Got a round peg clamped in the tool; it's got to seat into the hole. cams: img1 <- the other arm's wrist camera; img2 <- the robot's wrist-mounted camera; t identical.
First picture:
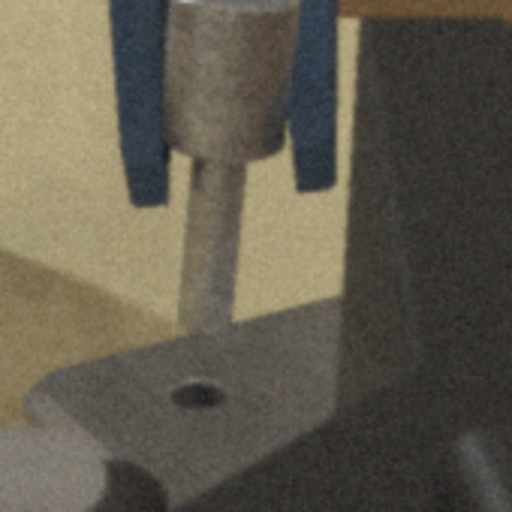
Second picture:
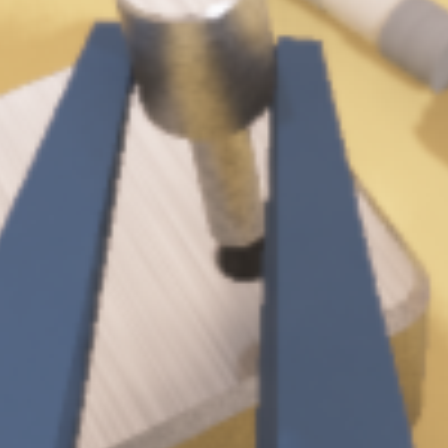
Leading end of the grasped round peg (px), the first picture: [203, 328]
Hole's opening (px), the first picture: [198, 393]
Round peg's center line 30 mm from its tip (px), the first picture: [228, 71]
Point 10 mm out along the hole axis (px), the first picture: [196, 310]
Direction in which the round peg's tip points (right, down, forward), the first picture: [-0.07, 0.96, 0.29]
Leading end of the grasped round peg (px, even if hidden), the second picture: [238, 227]
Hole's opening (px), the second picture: [246, 254]
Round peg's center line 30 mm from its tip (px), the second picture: [198, 31]
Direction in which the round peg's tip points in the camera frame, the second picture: [0.08, 0.76, 0.64]
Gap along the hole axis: 7.0 mm
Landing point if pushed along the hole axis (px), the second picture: [239, 268]
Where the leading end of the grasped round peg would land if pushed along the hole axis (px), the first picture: [204, 385]

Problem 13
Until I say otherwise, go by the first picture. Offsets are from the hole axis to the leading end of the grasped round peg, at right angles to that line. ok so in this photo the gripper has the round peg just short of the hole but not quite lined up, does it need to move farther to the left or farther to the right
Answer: farther to the left

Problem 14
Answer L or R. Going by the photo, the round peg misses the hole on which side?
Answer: R

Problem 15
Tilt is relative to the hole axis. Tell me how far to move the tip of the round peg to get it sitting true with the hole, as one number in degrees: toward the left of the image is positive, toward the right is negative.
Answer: -6°

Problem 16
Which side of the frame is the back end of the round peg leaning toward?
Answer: Right

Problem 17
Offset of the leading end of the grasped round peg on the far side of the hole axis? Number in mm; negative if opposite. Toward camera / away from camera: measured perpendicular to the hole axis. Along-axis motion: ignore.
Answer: 1.8

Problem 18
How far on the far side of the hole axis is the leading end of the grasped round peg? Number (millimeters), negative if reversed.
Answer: 1.8
